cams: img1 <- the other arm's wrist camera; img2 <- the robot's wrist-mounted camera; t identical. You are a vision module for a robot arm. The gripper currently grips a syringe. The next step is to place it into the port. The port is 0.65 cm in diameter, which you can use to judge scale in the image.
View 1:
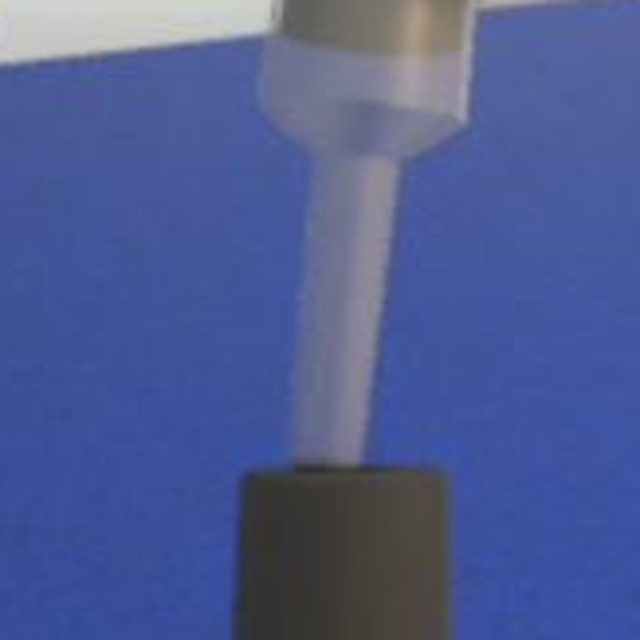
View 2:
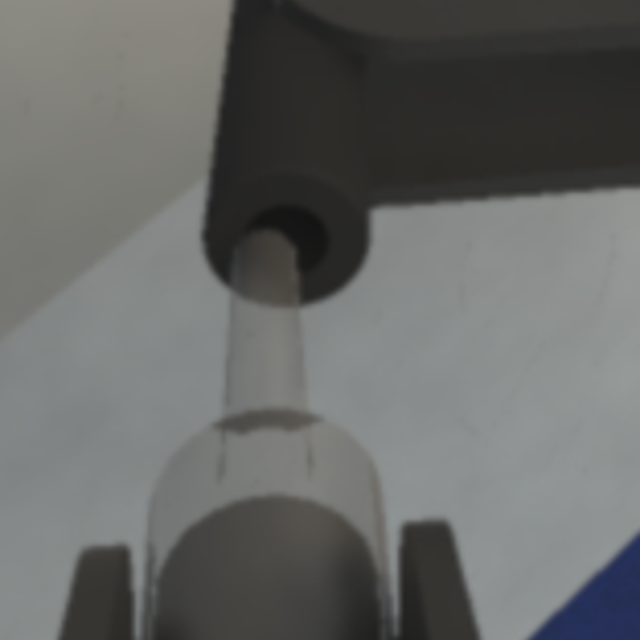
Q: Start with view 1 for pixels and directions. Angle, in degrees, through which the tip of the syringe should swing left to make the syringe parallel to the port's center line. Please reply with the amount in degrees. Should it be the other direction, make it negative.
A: -5
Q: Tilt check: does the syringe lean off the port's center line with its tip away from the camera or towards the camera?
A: away
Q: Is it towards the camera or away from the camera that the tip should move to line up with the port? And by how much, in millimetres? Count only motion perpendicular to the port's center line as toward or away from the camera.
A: towards, 1.5 mm
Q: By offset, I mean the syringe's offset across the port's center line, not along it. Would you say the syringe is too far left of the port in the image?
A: Yes
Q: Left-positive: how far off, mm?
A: 1.3 mm
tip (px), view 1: (322, 460)
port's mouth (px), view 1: (344, 469)
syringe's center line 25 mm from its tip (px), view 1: (367, 59)
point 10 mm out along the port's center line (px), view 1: (347, 294)
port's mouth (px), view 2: (286, 241)
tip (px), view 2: (264, 258)
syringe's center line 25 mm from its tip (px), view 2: (267, 571)
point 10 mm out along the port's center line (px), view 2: (279, 356)
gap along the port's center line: 0.4 mm
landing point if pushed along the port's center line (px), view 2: (264, 254)
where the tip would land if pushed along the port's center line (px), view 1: (322, 468)
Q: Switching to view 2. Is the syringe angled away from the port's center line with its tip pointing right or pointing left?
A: left
